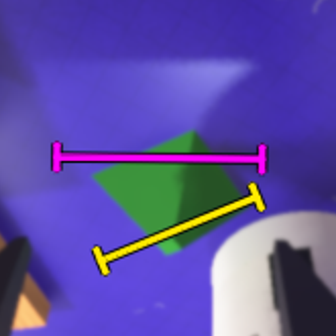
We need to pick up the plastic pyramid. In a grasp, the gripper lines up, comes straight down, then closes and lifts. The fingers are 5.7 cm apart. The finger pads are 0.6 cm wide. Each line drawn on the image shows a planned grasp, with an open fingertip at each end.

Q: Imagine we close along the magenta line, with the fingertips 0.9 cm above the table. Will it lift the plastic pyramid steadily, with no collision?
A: No
